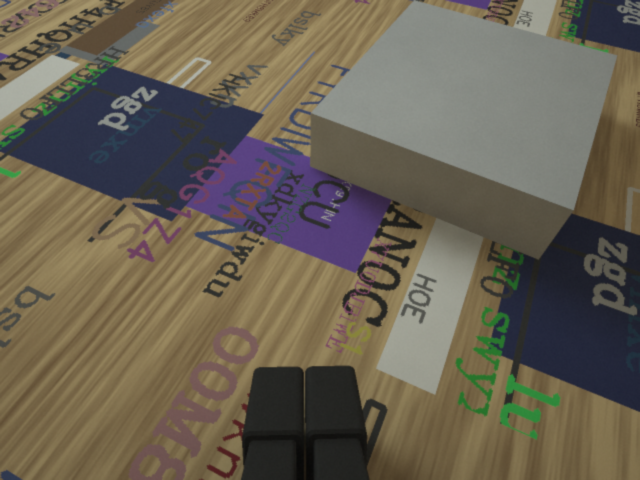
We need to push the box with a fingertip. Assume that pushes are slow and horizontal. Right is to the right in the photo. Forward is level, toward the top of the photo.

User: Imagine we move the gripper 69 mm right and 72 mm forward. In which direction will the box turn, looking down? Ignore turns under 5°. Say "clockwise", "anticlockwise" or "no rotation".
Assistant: anticlockwise

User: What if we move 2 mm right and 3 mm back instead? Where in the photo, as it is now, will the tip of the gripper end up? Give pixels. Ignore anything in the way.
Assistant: (312, 410)
